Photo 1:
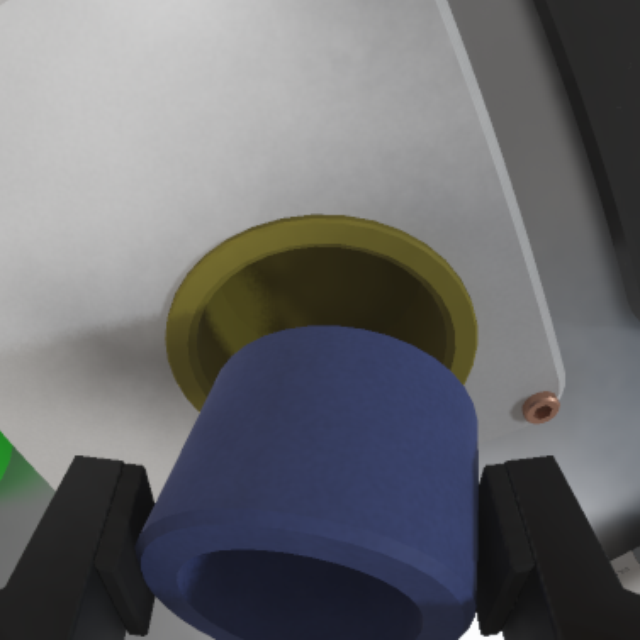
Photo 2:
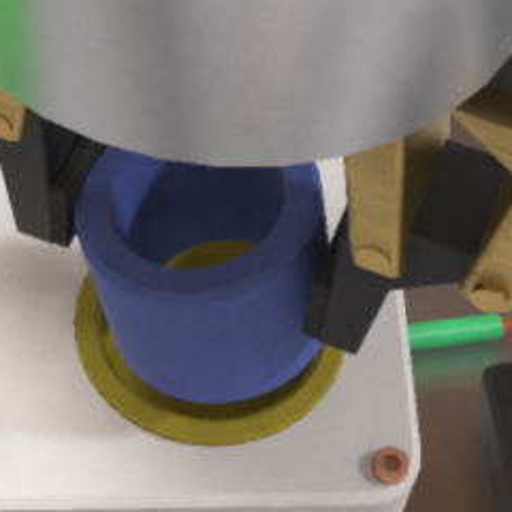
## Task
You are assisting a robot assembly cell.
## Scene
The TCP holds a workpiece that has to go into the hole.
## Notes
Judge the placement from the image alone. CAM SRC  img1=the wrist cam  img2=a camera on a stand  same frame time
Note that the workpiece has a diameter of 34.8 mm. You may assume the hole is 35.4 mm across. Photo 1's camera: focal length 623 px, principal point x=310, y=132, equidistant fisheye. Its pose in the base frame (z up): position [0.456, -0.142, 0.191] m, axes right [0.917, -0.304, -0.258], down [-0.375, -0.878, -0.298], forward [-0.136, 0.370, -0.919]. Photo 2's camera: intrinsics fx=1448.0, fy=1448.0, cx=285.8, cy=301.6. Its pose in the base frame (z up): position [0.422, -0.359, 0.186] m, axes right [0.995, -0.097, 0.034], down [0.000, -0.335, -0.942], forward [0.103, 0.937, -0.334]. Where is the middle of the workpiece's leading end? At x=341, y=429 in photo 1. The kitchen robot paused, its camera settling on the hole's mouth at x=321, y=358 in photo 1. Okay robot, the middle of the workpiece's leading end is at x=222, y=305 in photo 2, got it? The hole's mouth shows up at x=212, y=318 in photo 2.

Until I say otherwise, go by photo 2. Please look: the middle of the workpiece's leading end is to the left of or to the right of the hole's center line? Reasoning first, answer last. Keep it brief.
Leading end at x=222, y=305, hole at x=212, y=318
Gap along the axis ≈ 10.8 mm
Pushed straight in, it lands at x=219, y=339
Its miss has a component of 8.7 px right
Scale that way ≈ 6.23 px/mm
Offset = 8.7 / 6.23 = 1.4 mm
Answer: Right
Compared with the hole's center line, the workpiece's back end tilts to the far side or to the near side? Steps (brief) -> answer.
Leading end at x=222, y=305
20 mm back along its center line: x=204, y=226
If it were straight, that would be at x=229, y=232
The difference has a component of 5.0 px to the far side
At about 5.86 px/mm, that's 5.0 / 5.86 = 0.9 mm
Its back end leans asin(0.9 / 20) = 3° that way, so its leading end points to the near side
Answer: Far side
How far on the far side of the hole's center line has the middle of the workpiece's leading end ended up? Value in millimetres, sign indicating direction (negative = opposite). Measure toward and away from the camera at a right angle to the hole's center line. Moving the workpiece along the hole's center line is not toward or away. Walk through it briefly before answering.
Photo 2: leading end at x=222, y=305, hole at x=212, y=318
Photo 1: leading end at x=341, y=429, hole at x=321, y=358
Let g be the gap along the axis, d the offset away from photo 2's camera, and s the offset to the right in photo 2
s ≈ 1.4 mm
In photo 2 it looks 2.2 mm out along the axis: 0.51 g + 0.86 d - 0.01 s = 2.2
In photo 1 it looks 9.5 mm out along the axis: 0.64 g - 0.73 d - 0.21 s = 9.5
Solving: g = 10.9 mm, d = -3.9 mm
Answer: -3.9
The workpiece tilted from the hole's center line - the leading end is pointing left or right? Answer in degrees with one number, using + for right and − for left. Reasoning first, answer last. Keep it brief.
Leading end at x=222, y=305
20 mm back along its center line: x=204, y=226
If it were straight, that would be at x=229, y=232
The difference has a component of 26.1 px left
At about 7.05 px/mm, that's 26.1 / 7.05 = 3.7 mm
Its back end leans asin(3.7 / 20) = 11° that way, so its leading end points right
Answer: +11
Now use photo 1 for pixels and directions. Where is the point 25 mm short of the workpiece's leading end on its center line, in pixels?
x=301, y=595
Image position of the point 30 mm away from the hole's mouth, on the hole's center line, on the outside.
x=324, y=536
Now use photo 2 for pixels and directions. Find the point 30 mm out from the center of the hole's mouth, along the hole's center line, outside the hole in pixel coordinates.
x=221, y=213
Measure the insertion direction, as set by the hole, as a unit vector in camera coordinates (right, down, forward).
[-0.09, 0.51, 0.85]
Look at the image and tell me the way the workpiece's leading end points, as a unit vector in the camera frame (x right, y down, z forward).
[0.10, 0.56, 0.83]
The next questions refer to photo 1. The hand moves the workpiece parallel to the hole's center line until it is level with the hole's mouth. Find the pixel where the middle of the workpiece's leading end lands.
x=339, y=375
